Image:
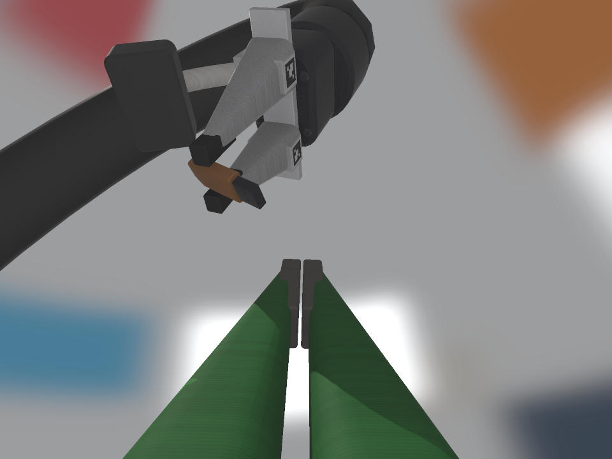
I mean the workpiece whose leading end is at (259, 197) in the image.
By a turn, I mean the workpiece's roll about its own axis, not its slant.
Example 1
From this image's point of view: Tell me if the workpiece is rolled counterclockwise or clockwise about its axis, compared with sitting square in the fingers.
counterclockwise

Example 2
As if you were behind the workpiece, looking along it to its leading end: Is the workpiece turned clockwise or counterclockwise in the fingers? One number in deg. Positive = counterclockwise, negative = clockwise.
-15

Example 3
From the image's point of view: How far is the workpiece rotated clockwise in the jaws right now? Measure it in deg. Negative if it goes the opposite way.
-15
